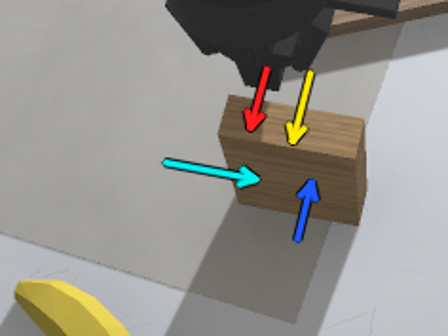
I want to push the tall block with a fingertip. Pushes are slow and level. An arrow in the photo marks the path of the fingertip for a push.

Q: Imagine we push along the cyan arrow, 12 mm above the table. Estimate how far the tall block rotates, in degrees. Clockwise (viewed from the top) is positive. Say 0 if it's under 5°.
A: 0

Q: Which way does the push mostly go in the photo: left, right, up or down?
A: right

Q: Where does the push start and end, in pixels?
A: From (165, 162) to (256, 179)
